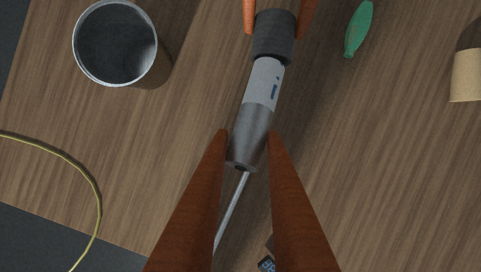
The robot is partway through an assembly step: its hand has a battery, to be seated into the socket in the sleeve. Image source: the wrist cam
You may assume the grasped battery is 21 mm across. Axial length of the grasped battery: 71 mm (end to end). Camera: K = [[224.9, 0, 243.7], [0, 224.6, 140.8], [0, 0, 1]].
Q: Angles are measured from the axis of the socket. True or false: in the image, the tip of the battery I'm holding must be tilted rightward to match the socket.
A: False
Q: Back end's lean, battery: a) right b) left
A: b
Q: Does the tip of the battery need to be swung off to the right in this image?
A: No.
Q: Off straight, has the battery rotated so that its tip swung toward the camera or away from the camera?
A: Away from the camera
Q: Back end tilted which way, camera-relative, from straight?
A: Toward the camera.
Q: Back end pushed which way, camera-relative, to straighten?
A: Away from the camera.
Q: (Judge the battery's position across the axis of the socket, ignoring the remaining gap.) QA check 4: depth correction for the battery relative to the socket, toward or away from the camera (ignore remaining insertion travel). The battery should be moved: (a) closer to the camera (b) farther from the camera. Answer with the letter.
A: b
